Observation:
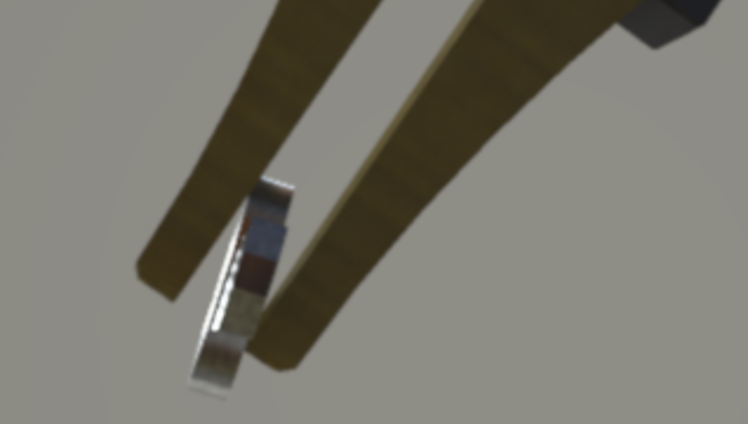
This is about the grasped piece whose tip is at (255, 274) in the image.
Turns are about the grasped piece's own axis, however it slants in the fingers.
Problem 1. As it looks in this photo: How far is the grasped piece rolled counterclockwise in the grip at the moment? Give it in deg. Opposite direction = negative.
16
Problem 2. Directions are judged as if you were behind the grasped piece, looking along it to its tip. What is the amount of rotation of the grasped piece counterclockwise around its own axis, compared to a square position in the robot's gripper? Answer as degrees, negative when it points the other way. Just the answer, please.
-16
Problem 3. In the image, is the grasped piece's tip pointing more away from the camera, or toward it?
toward
